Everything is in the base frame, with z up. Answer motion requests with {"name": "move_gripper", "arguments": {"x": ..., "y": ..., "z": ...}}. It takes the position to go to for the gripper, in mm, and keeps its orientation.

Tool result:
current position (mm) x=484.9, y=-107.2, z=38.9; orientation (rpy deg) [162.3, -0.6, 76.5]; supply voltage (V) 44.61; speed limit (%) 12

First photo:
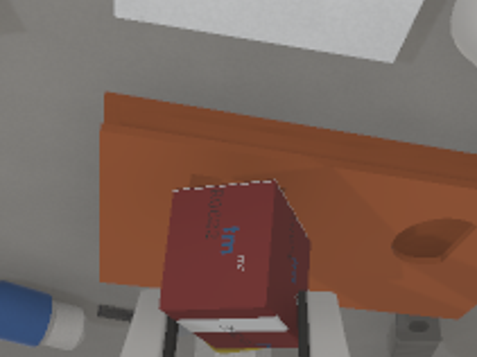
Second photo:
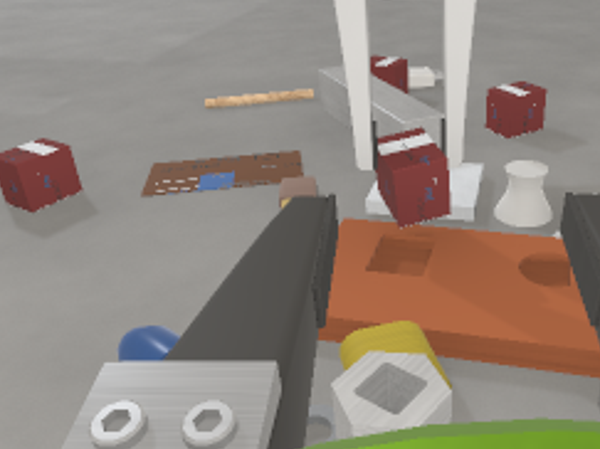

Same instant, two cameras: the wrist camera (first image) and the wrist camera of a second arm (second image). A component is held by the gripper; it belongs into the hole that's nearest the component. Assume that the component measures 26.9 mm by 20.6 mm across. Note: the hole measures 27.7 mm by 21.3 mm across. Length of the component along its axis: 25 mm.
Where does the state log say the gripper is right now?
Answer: x=484.9, y=-107.2, z=38.9

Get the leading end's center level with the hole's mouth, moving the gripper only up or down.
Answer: {"name": "move_gripper", "arguments": {"x": 484.9, "y": -107.2, "z": 27.1}}

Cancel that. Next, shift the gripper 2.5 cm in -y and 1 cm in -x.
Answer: {"name": "move_gripper", "arguments": {"x": 474.9, "y": -132.2, "z": 38.9}}
